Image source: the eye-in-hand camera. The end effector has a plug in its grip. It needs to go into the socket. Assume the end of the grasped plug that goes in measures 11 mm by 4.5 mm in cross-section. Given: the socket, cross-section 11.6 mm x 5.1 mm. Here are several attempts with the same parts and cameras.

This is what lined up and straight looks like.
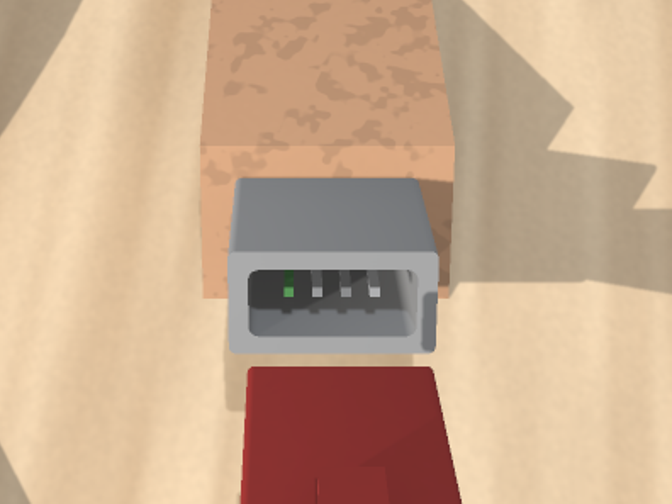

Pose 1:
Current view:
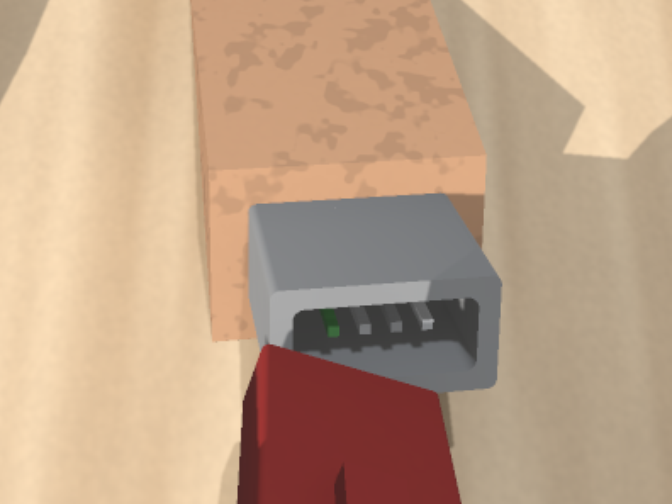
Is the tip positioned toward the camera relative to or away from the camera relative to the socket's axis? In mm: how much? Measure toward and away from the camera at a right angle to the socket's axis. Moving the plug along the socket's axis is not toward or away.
away, 1.1 mm
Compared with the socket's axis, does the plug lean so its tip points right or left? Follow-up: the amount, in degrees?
right, 8°
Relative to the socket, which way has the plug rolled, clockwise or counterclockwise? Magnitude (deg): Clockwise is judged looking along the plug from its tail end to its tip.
clockwise, 18°
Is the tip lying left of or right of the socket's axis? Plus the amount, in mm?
left, 3.7 mm
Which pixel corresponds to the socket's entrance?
[386, 341]

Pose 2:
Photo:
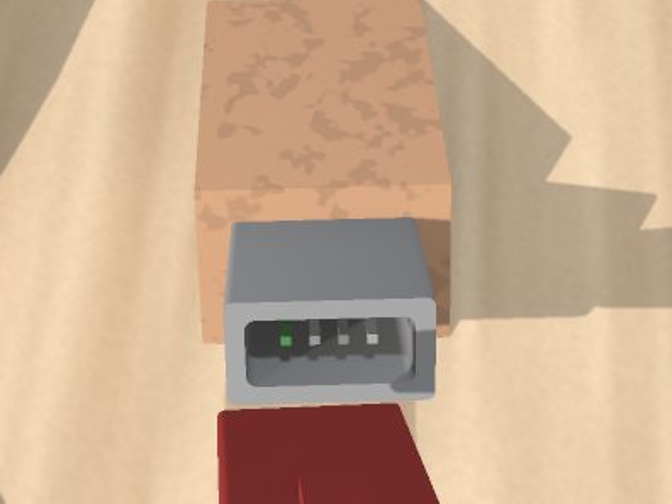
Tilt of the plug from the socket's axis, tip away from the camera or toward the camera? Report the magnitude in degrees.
away, 11°
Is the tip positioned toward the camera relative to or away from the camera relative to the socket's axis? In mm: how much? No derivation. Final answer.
toward, 0.1 mm
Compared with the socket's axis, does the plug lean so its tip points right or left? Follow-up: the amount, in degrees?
left, 5°
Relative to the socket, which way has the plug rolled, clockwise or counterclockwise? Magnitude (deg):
clockwise, 2°
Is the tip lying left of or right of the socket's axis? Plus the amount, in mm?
left, 1.6 mm
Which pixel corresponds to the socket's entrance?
[330, 352]

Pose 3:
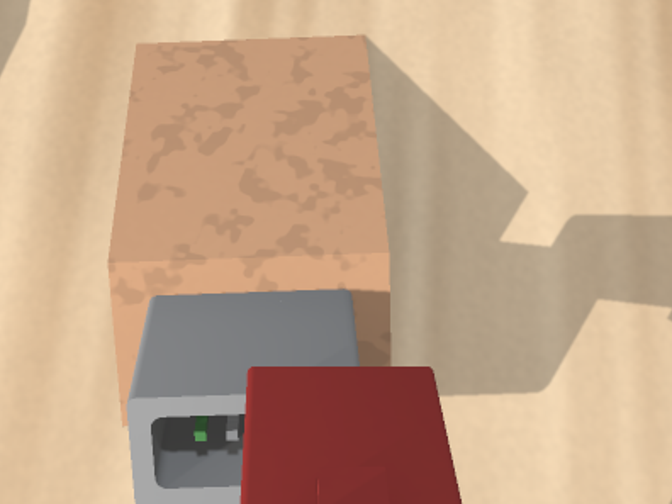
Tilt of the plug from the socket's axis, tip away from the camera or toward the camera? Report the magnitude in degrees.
0°
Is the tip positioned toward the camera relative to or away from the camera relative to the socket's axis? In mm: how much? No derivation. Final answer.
toward, 4.2 mm
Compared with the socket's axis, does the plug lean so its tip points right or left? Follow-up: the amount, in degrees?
0°
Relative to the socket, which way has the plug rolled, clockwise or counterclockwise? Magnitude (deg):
clockwise, 2°
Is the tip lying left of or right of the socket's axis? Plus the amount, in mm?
right, 5.6 mm
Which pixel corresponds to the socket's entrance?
[247, 450]

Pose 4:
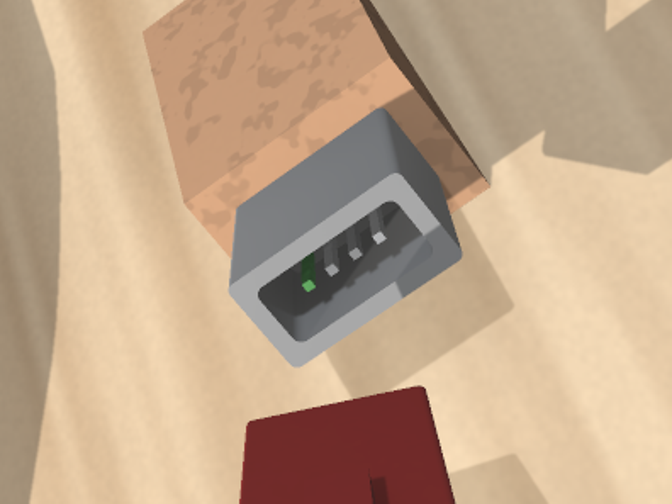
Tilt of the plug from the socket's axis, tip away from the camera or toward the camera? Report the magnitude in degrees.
away, 10°
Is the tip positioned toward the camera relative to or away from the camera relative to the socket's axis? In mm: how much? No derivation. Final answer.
away, 5.4 mm
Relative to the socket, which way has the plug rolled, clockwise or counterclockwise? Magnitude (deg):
clockwise, 25°
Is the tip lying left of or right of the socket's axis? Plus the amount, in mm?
left, 1.1 mm
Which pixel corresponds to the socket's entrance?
[344, 272]

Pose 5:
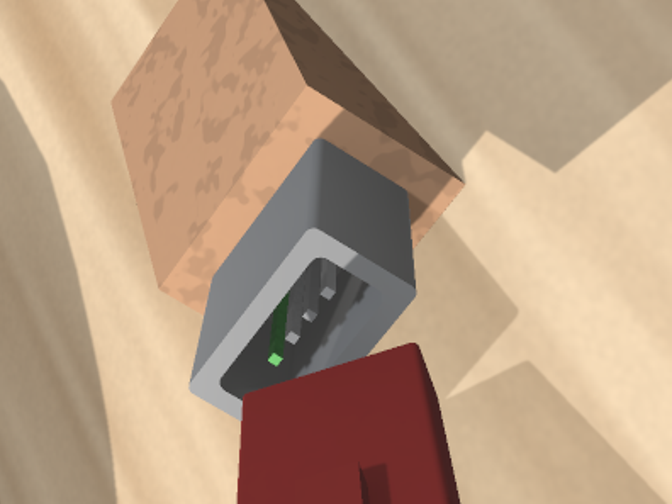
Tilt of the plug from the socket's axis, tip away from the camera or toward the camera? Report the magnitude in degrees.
away, 4°
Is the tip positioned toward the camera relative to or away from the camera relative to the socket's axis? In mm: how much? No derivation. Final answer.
away, 1.8 mm
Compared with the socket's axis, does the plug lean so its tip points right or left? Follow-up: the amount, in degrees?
left, 3°
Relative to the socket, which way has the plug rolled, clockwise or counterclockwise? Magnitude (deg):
clockwise, 37°
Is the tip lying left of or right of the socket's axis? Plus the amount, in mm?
right, 2.6 mm
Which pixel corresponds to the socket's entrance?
[300, 341]

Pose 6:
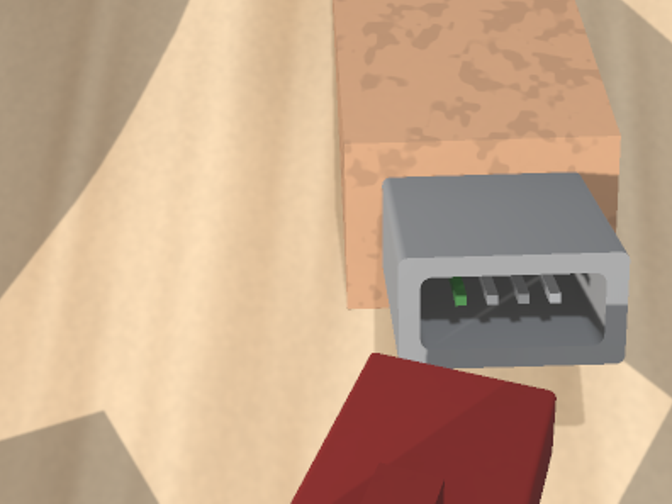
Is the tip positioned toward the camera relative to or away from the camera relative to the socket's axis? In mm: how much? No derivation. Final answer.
away, 1.3 mm
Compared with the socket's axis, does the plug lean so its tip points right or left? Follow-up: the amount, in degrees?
right, 21°
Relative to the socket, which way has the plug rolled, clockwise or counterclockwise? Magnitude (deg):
clockwise, 2°
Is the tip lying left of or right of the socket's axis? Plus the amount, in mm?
left, 4.6 mm
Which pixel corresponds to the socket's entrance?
[512, 311]

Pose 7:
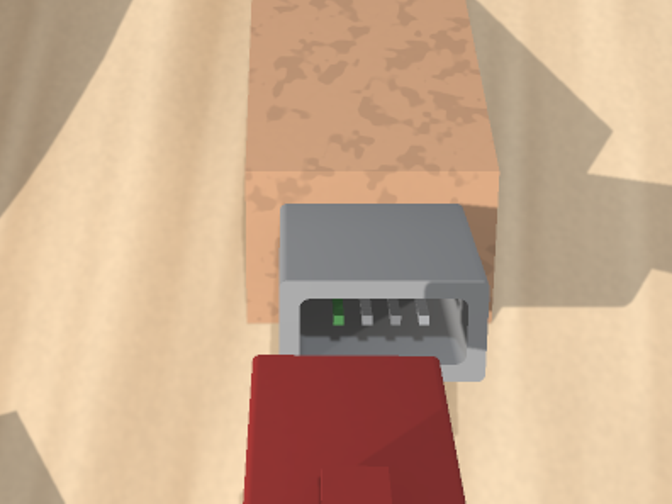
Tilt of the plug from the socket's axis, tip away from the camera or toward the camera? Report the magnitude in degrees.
toward, 3°
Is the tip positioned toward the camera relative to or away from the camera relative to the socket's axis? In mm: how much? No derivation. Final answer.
toward, 3.3 mm
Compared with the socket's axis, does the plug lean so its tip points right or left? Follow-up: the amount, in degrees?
right, 1°
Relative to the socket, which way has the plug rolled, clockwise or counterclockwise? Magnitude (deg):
0°
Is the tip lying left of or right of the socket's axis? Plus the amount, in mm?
left, 2.8 mm
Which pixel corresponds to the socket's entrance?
[383, 332]
